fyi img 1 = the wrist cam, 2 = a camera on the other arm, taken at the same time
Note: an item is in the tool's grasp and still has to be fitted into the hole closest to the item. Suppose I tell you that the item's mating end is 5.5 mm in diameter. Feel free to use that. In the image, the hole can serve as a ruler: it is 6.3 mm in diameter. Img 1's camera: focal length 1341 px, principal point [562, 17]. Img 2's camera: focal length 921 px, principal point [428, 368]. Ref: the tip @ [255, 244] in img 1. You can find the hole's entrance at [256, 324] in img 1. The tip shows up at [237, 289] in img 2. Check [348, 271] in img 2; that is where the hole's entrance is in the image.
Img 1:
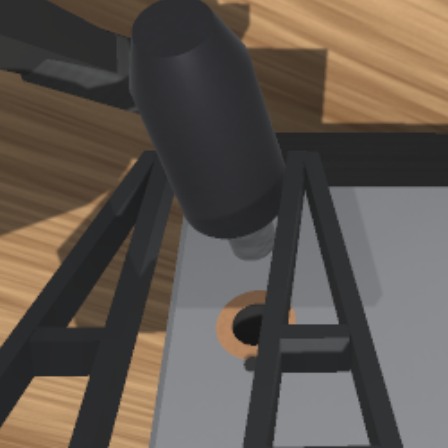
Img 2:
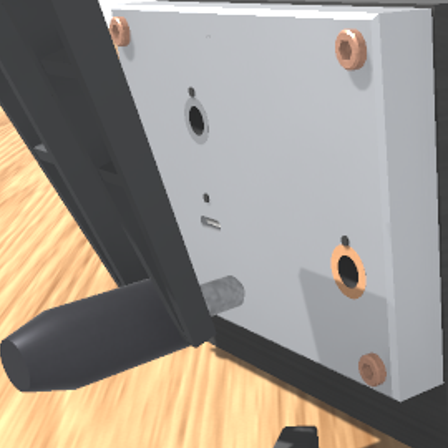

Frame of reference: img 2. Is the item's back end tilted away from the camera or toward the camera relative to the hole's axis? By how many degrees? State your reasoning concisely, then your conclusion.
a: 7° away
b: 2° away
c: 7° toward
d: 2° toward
If it were straight, the item would be seen about 62° from end-on
It's seen about 55° from end-on
Its back end leans 62 - 55 = 7° toward the camera, so its tip points away from the camera
Answer: c

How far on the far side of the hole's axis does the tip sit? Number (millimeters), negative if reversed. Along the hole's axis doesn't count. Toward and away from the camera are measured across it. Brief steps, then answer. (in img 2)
Img 2: tip at [237, 289], hole at [348, 271]
Img 1: tip at [255, 244], hole at [256, 324]
Let g be the gap along the axis, d the offset away from img 2's camera, and s the offset downward in img 2
s ≈ -2.6 mm
In img 2 it looks 18.9 mm out along the axis: 0.82 g + 0.57 d + 0.01 s = 18.9
In img 1 it looks 1.3 mm across the axis (right is positive): 0.99 d - 0.17 s = 1.3
Solving: g = 22.5 mm, d = 0.9 mm
Answer: 0.9

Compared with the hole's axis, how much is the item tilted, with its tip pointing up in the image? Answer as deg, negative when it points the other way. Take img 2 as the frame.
2
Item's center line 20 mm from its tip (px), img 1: [218, 145]
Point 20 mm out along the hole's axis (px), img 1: [243, 241]
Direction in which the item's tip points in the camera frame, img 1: [0.03, 0.67, 0.75]
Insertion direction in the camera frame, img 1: [-0.09, 0.68, 0.73]
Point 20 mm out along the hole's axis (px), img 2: [256, 300]
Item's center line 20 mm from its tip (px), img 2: [135, 324]
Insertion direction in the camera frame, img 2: [0.74, -0.30, 0.60]
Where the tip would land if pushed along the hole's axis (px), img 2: [341, 259]
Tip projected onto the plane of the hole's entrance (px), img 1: [268, 338]

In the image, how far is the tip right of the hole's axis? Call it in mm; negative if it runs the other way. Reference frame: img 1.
1.3

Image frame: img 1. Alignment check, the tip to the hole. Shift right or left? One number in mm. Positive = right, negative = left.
-1.3
